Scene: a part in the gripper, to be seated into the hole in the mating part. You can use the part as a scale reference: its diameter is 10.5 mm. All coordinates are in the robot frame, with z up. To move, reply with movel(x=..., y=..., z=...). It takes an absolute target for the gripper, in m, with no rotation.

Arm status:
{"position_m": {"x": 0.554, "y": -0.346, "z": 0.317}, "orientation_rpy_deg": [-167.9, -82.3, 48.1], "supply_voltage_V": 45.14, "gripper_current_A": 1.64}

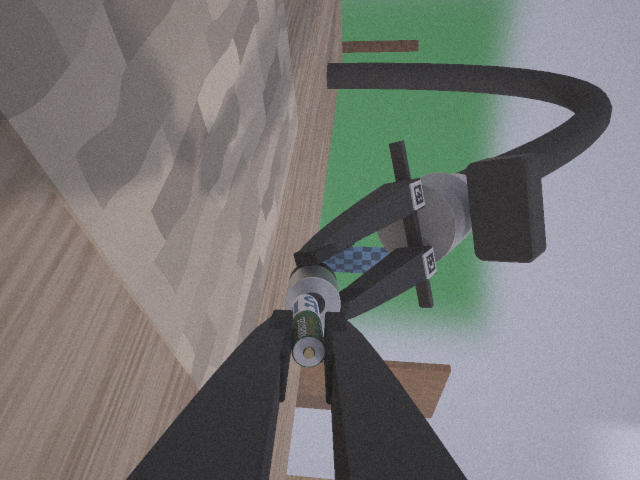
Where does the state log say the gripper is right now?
{"x": 0.554, "y": -0.346, "z": 0.317}
